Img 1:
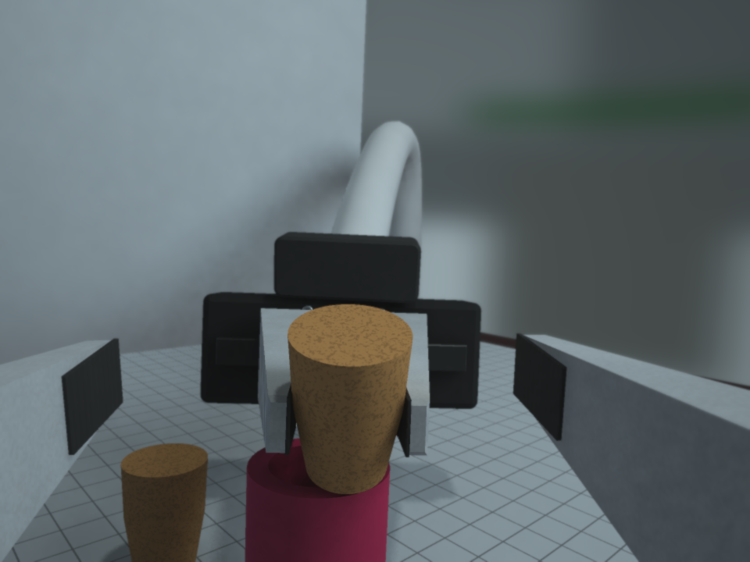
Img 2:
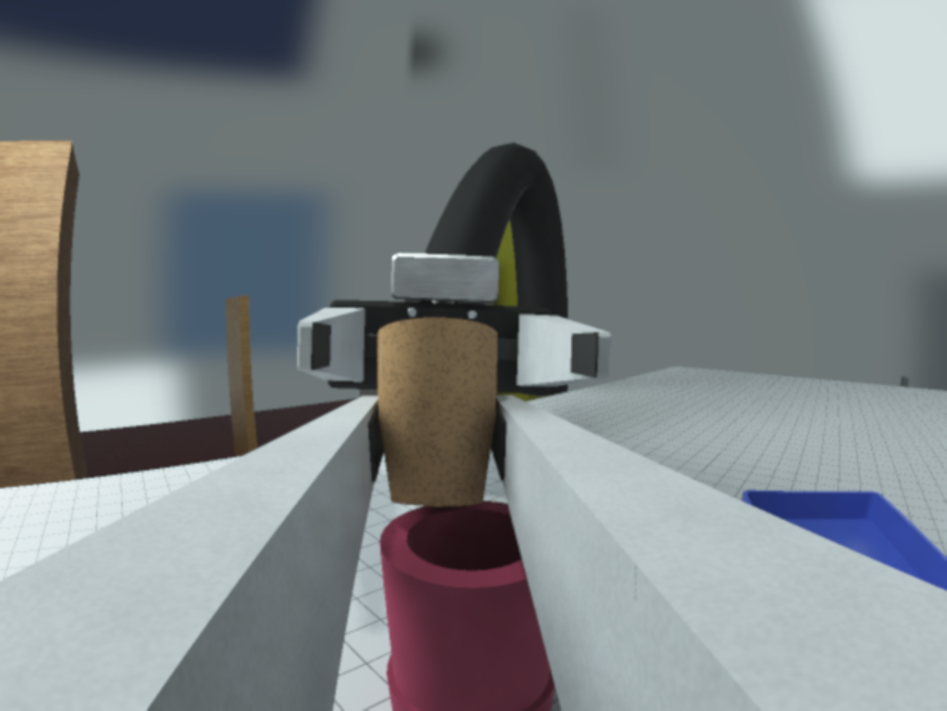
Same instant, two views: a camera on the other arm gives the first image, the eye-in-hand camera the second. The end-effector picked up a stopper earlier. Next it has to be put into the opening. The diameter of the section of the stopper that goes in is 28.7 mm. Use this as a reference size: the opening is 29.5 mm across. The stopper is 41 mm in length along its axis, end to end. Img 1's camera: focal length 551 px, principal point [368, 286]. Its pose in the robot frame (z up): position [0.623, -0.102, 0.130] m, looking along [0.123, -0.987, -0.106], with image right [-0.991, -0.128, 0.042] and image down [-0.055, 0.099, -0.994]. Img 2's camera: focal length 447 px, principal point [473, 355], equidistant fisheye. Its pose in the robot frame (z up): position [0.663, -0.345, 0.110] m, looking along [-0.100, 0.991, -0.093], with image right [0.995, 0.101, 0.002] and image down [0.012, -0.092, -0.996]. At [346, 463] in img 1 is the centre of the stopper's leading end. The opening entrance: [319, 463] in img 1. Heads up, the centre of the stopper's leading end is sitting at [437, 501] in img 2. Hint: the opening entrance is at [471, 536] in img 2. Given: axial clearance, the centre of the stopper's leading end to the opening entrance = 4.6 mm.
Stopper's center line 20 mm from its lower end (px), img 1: [348, 403]
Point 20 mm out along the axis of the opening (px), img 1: [321, 397]
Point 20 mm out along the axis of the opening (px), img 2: [471, 453]
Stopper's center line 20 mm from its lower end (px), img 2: [437, 420]
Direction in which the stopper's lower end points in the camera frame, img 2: [0.01, 0.97, -0.23]
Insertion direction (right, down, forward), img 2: [0.00, 1.00, 0.09]
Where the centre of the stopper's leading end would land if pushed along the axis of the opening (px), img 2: [437, 518]
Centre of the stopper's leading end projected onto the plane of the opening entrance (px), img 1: [345, 479]

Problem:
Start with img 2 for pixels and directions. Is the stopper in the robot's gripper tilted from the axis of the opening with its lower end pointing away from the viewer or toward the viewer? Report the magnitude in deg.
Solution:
19° toward

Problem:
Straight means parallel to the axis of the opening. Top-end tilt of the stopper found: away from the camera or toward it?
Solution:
The top end is tilted 19° away from the camera.

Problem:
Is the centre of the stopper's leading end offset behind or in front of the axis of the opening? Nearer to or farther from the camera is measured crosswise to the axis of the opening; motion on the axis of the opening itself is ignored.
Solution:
Behind

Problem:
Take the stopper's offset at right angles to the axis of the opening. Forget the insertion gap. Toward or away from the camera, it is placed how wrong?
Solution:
Too far away from the camera

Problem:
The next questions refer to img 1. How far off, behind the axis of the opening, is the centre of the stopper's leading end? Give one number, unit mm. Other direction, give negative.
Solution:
-9.8

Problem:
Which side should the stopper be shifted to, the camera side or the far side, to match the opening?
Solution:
The far side, 9.8 mm.
